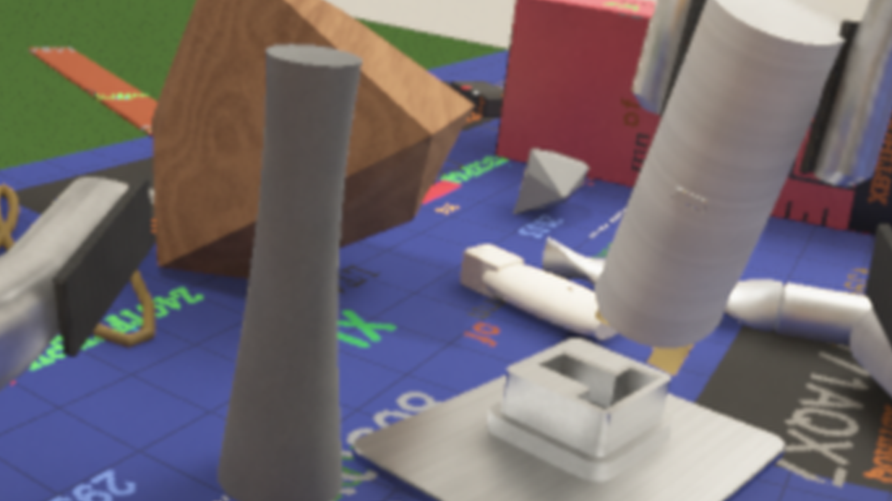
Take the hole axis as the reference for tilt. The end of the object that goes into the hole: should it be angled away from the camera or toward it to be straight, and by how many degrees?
Toward the camera, 10°

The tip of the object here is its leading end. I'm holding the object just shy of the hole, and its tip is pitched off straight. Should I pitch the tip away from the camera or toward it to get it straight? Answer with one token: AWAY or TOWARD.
TOWARD

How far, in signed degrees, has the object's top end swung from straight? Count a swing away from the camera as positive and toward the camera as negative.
-10°

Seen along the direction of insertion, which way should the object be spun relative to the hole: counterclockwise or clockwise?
It should be spun clockwise.

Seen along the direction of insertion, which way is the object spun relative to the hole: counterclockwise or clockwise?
It's spun counterclockwise.

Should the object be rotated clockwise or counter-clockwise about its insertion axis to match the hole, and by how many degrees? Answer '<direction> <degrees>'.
clockwise 15

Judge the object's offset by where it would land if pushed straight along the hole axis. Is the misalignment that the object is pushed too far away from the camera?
No

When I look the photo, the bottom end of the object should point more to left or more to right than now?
right

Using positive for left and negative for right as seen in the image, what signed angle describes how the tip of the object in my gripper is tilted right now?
12°

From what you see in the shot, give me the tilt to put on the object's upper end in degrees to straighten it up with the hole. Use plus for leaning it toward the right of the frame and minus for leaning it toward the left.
-12°

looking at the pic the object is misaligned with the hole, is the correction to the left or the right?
to the left
